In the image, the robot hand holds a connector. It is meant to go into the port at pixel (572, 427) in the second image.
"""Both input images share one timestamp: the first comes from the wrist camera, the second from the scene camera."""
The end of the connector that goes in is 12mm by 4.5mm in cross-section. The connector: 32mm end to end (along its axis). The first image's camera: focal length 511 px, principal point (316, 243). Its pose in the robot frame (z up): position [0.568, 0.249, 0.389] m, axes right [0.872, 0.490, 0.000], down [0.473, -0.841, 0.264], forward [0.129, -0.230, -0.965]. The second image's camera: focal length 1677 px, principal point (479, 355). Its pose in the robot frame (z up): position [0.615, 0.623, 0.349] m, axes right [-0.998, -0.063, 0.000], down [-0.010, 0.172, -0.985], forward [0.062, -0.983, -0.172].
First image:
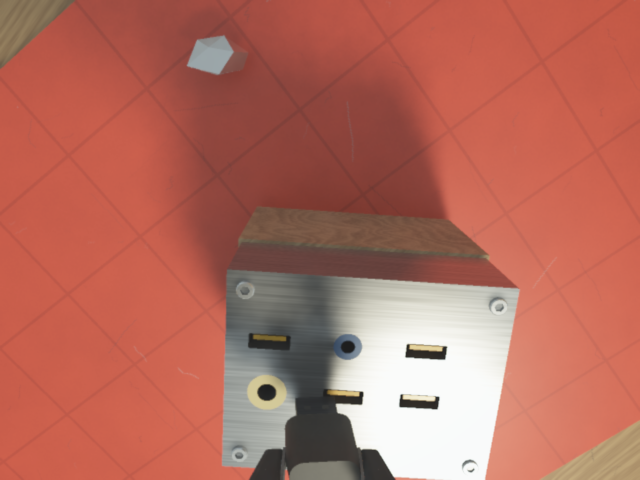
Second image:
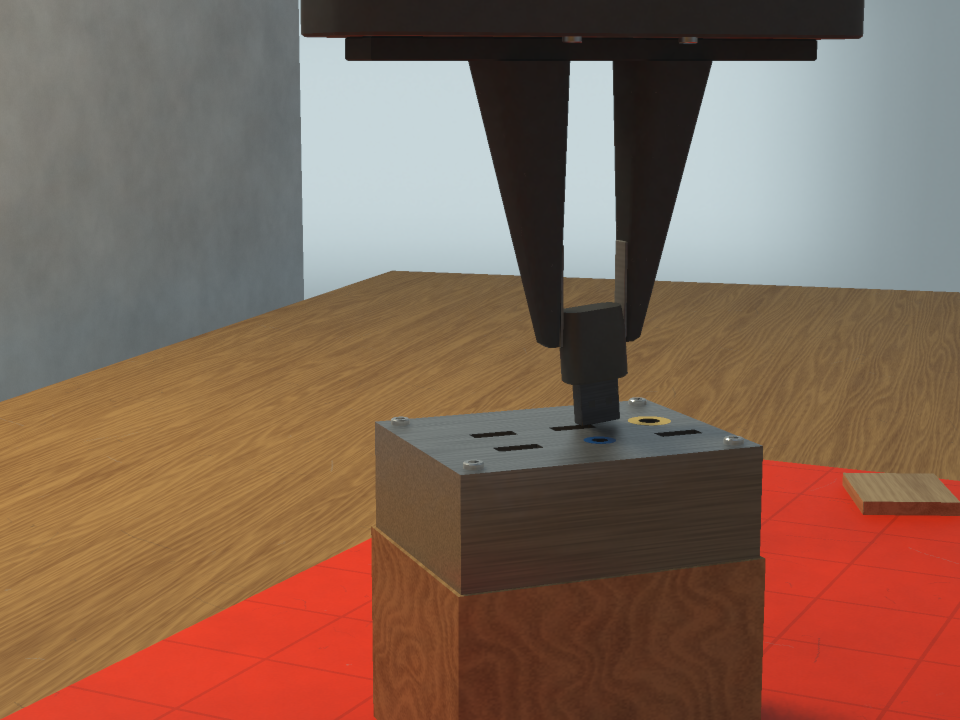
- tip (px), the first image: (314, 403)
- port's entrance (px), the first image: (343, 397)
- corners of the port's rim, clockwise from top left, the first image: (323, 388), (364, 391), (362, 405), (322, 402)
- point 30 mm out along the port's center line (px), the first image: (349, 464)
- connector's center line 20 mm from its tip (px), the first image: (320, 445)
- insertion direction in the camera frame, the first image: [0.00, -0.26, 0.96]
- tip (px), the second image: (597, 421)
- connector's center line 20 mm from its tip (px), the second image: (593, 349)
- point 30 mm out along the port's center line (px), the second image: (573, 317)
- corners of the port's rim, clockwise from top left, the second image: (548, 427), (589, 424), (597, 427), (555, 431)
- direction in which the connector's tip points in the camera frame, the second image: [0.07, 0.98, 0.20]
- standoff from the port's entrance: 1 mm
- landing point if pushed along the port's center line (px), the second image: (597, 423)
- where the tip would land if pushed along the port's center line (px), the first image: (314, 401)
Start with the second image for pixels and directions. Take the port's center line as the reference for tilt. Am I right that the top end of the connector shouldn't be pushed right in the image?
No
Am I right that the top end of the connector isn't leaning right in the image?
Yes
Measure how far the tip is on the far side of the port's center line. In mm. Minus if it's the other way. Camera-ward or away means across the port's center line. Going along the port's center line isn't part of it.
6
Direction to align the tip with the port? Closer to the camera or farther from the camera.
closer
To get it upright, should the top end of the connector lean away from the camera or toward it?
away
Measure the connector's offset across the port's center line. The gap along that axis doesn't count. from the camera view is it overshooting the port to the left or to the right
to the right
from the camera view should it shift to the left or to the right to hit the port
to the left
